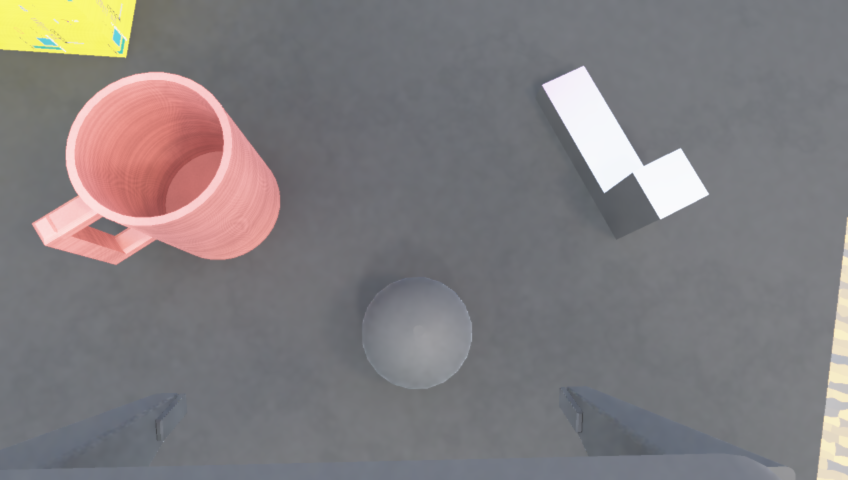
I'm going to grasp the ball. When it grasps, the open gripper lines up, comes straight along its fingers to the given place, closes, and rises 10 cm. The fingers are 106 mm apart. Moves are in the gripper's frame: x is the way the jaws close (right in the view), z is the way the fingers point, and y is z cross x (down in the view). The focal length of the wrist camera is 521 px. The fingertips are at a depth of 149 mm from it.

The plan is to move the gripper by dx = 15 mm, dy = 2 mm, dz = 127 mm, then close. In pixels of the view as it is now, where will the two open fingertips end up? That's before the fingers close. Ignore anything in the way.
[314, 294] and [515, 292]

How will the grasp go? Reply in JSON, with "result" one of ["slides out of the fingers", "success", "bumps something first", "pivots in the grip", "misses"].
{"result": "slides out of the fingers"}
